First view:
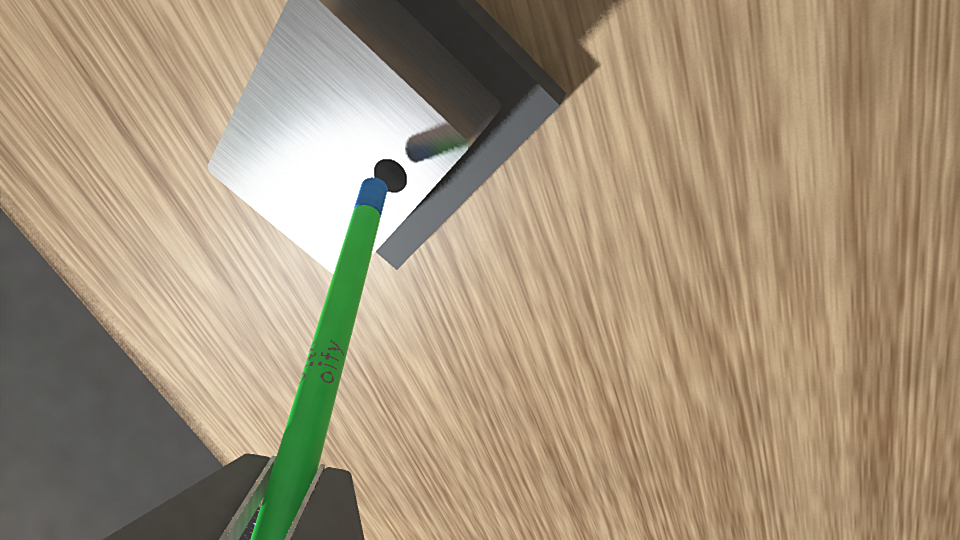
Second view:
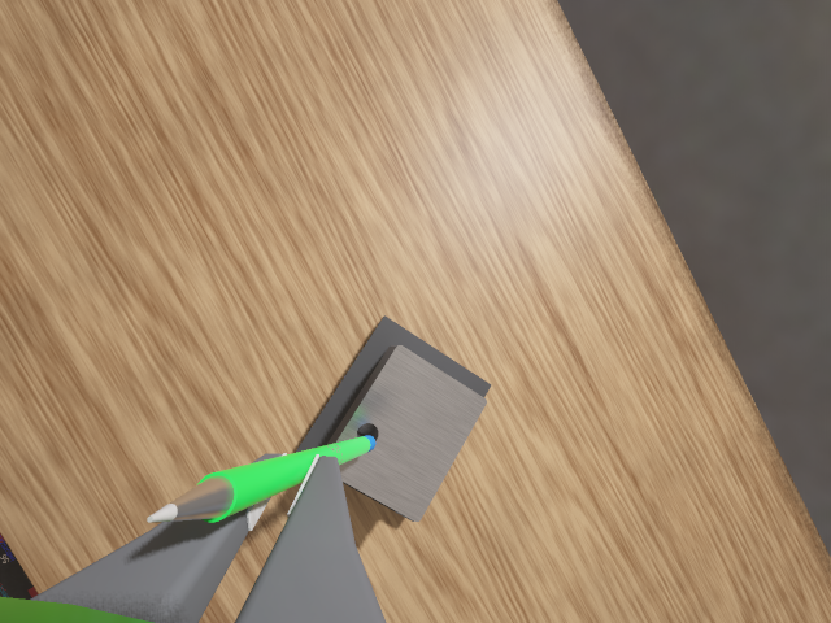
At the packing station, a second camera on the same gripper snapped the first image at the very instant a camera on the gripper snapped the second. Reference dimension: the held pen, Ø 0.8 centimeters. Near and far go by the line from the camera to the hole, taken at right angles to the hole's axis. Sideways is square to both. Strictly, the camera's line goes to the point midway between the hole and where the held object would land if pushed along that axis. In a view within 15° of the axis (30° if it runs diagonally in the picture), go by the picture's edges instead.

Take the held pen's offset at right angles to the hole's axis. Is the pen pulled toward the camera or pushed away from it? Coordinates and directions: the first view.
pulled
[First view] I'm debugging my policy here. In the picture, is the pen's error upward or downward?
Upward
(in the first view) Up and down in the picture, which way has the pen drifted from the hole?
Up
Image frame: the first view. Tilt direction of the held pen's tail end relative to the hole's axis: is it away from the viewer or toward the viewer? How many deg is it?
0 degrees
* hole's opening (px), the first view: (390, 176)
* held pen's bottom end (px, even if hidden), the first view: (374, 185)
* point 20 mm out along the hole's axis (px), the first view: (361, 203)
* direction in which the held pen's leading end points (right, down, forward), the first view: [0.04, -0.74, 0.68]
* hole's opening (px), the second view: (367, 434)
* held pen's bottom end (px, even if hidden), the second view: (368, 443)
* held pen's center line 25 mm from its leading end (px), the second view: (356, 447)
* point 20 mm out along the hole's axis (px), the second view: (369, 444)
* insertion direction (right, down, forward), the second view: [-0.21, 0.06, 0.98]
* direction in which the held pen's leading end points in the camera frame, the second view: [0.06, 0.25, 0.97]
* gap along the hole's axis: 11.7 mm
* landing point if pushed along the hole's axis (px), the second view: (367, 437)
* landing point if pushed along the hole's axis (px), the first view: (390, 170)
